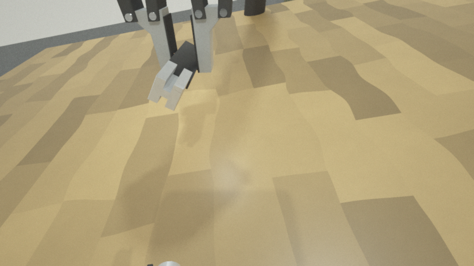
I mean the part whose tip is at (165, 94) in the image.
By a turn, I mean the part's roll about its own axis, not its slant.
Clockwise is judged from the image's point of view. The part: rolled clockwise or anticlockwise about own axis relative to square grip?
Clockwise
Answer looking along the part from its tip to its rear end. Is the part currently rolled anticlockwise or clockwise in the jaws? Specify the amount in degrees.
31 degrees clockwise
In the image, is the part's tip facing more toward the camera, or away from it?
Toward
